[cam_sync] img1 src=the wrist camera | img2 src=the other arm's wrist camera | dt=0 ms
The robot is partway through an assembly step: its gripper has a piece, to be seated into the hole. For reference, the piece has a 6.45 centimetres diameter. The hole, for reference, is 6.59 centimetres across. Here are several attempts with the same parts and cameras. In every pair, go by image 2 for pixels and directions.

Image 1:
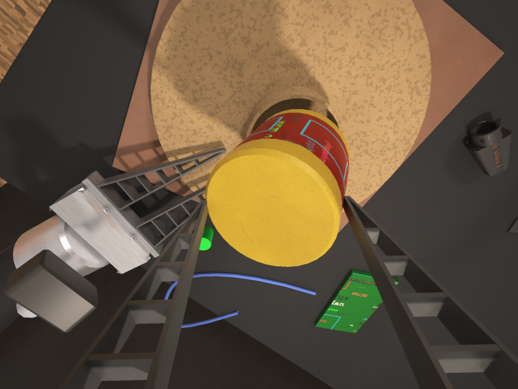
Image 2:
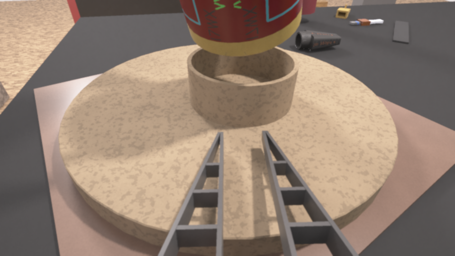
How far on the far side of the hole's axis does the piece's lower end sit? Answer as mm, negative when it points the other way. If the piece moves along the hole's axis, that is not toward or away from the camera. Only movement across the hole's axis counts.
0
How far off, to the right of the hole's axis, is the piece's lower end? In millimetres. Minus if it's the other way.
0

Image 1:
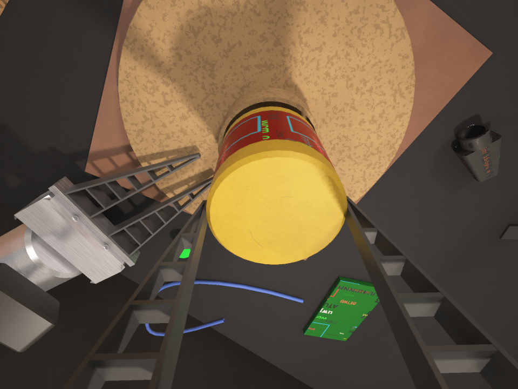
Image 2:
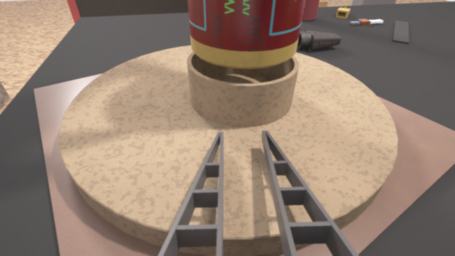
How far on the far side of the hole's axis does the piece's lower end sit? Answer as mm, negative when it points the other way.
0
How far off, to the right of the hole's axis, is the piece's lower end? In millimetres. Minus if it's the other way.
0
